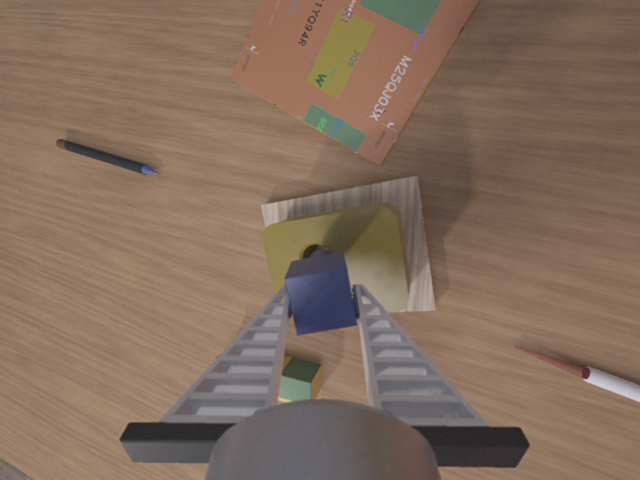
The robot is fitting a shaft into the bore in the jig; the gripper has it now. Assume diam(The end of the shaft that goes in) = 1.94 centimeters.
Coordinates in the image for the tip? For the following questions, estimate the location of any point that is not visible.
[322, 262]

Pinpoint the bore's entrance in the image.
[315, 259]

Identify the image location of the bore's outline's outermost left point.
[301, 258]

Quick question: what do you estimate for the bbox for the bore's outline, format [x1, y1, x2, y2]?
[301, 244, 330, 274]

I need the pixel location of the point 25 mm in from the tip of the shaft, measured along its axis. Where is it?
[322, 272]

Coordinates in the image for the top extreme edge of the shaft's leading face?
[322, 251]

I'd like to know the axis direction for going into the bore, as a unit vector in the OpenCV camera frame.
[0.31, -0.19, 0.93]

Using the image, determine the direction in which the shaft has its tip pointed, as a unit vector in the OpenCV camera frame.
[0.01, -0.18, 0.98]

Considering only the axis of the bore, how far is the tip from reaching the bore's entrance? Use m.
0.0043 m

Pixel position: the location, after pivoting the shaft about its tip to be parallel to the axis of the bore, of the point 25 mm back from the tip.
[310, 272]

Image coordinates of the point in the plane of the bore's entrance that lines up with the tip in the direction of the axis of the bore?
[324, 260]

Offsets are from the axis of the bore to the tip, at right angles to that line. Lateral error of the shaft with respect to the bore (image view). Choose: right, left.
Right

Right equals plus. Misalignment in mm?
6.4 mm

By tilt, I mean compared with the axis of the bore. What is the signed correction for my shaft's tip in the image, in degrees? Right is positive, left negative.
18°

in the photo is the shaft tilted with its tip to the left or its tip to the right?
left

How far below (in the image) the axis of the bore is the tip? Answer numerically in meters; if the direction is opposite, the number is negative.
0.0001

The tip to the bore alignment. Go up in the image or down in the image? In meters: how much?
up, 0.0001 m
